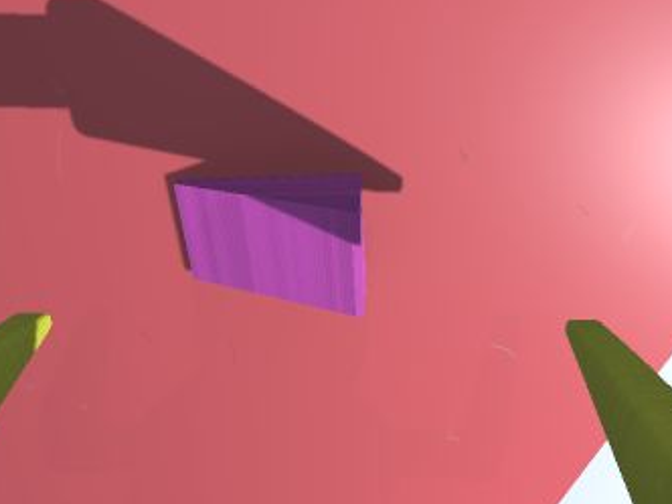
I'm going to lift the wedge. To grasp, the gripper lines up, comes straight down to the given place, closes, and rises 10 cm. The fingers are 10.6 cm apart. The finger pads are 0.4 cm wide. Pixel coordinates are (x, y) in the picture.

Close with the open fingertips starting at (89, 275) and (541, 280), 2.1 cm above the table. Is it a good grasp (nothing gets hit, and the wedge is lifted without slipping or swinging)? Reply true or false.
false
